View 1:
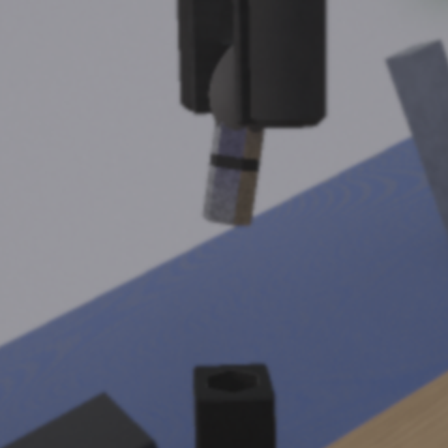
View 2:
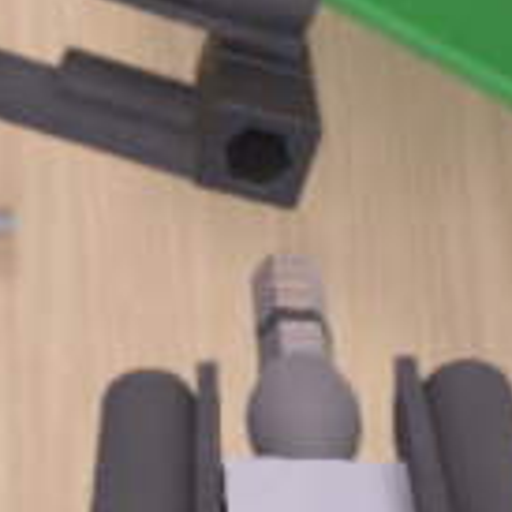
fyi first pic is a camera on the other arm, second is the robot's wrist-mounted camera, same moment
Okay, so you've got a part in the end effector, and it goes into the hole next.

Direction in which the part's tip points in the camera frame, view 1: [-0.13, 0.98, 0.13]
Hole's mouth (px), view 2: (257, 158)
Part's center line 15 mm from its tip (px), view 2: (298, 382)
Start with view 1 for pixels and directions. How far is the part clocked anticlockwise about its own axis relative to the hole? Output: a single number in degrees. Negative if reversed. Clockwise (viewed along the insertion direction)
+11
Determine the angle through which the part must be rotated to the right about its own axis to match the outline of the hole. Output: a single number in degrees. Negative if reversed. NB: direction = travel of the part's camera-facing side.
-11
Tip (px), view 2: (286, 275)
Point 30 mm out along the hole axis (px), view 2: (267, 297)
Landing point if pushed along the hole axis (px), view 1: (230, 374)
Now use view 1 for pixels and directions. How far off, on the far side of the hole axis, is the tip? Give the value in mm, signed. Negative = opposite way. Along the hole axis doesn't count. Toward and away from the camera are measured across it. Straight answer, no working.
+2
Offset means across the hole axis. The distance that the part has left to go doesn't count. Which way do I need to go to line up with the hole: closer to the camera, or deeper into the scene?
Closer to the camera.
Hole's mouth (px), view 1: (232, 380)
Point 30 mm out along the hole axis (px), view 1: (228, 194)
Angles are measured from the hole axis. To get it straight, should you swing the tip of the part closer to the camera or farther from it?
farther
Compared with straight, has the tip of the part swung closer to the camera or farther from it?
closer
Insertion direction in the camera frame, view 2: [0.00, -0.34, 0.94]
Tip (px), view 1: (226, 221)
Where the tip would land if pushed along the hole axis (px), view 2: (275, 161)
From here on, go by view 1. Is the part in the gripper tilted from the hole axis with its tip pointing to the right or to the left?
Left
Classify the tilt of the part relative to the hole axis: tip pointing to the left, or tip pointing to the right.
Left
